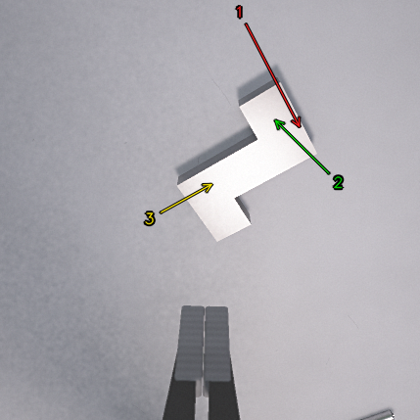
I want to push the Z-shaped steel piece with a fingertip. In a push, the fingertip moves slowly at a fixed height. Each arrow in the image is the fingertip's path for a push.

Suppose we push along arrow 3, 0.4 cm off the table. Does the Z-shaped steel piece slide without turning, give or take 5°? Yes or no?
Yes

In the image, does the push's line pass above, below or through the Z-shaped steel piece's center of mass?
Through it

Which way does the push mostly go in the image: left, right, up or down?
right

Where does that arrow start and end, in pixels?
From (160, 212) to (211, 184)
